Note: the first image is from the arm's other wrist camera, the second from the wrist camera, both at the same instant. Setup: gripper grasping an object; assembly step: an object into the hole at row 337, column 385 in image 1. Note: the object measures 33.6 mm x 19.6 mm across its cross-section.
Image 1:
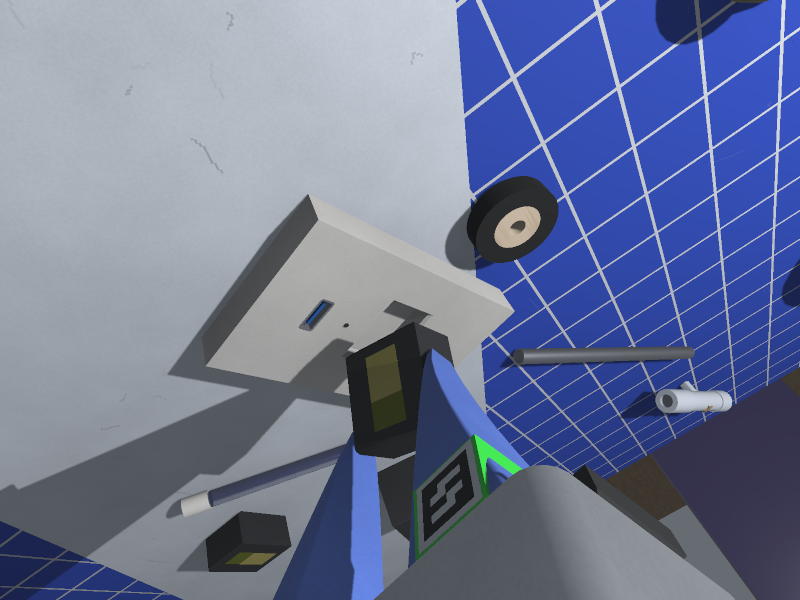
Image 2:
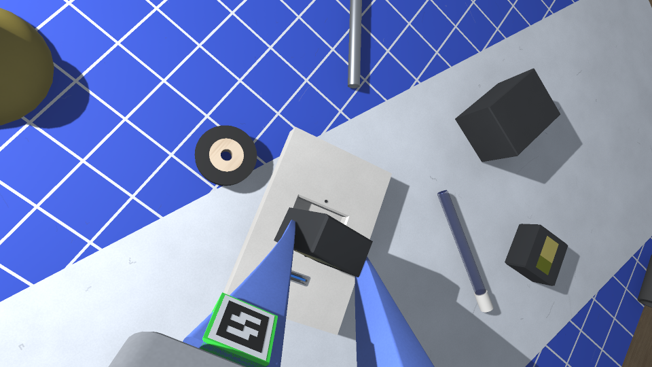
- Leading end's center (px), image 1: (395, 344)
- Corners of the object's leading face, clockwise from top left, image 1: (349, 355), (413, 321), (442, 334), (380, 365)
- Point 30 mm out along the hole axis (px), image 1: (411, 395)
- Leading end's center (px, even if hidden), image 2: (303, 235)
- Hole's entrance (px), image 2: (318, 222)
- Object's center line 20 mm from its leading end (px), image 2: (324, 241)
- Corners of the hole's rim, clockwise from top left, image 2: (299, 196), (347, 217), (336, 247), (287, 228)
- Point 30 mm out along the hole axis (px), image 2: (335, 224)
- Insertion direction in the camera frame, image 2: [-0.34, 0.09, 0.94]
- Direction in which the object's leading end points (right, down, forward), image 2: [-0.58, -0.02, 0.81]
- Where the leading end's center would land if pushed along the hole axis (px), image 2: (296, 233)
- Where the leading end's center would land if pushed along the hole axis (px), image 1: (381, 313)
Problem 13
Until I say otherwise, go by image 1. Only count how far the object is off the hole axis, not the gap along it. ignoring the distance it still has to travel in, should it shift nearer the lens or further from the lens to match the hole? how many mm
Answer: further from the lens, 15 mm
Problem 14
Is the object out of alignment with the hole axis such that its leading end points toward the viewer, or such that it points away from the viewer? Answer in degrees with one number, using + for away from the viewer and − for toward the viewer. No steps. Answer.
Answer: -11
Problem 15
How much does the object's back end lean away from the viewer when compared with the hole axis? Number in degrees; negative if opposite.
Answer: 11
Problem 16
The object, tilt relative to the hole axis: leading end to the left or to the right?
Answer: Right
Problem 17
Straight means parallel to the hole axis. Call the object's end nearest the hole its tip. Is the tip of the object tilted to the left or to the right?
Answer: The tip is tilted to the right.
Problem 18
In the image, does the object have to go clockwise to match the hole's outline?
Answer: No.
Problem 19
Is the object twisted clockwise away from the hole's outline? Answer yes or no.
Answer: Yes
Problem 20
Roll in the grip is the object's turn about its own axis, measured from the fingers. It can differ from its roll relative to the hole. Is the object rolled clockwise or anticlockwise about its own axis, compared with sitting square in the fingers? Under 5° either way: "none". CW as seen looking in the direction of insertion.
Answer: none
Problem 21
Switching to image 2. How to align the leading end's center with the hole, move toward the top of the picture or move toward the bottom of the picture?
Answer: Up
